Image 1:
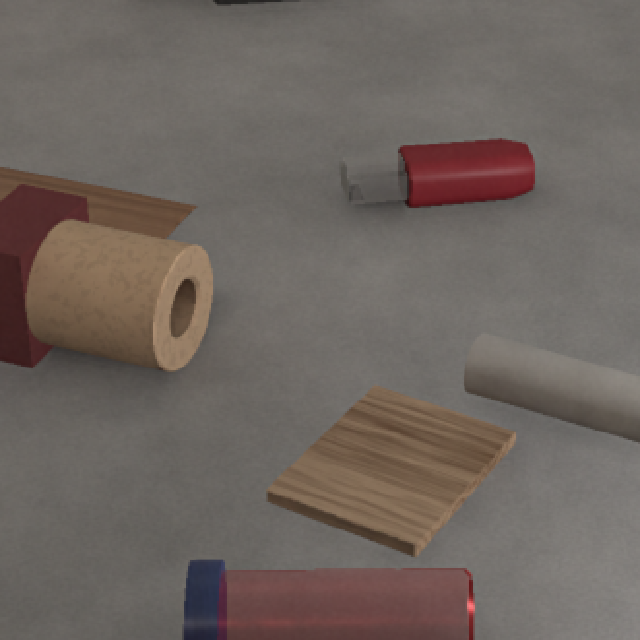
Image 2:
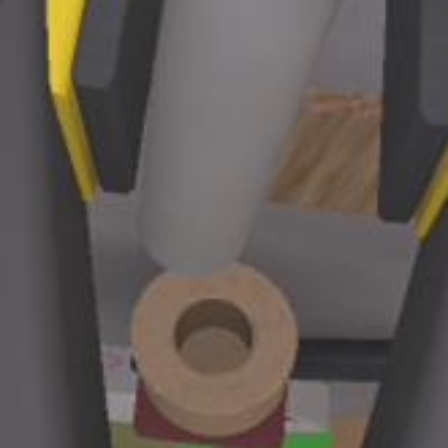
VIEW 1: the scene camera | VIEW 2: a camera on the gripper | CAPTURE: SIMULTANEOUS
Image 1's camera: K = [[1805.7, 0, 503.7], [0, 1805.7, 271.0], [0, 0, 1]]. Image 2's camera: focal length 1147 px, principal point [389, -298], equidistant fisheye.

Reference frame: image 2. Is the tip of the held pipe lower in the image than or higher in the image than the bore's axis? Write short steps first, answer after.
Tip at [193, 223], bore at [213, 334]
Gap along the axis ≈ 64.8 mm
Pushed straight in, it lands at [201, 339]
Its miss has a component of 6.3 px down in the image
Scale that way ≈ 5.72 px/mm
Offset = 6.3 / 5.72 = 1.1 mm
So: lower
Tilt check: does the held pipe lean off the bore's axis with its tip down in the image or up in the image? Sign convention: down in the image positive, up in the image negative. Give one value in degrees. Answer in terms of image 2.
1
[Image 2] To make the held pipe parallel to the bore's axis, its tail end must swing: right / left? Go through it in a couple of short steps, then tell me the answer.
Tip at [193, 223]
50 mm back along its center line: [244, 21]
If it were straight, that would be at [183, 21]
The difference has a component of 60.3 px right
At about 13.27 px/mm, that's 60.3 / 13.27 = 4.5 mm
Its tail end leans asin(4.5 / 50) = 5° that way, so its tip points left
So: left
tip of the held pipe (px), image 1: [476, 362]
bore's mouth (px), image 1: [185, 309]
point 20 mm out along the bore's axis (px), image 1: [271, 328]
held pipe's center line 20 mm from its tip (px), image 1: [567, 388]
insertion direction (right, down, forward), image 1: [-0.95, -0.19, 0.25]
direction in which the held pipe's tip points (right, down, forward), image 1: [-0.92, -0.25, 0.31]
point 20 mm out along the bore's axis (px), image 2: [212, 306]
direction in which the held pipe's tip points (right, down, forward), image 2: [-0.22, 0.69, 0.69]
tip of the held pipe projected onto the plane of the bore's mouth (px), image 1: [189, 300]
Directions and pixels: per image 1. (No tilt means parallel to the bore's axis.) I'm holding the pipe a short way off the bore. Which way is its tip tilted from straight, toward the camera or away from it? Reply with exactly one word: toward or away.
away
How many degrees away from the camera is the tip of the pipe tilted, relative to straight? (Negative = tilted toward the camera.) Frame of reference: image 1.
4°
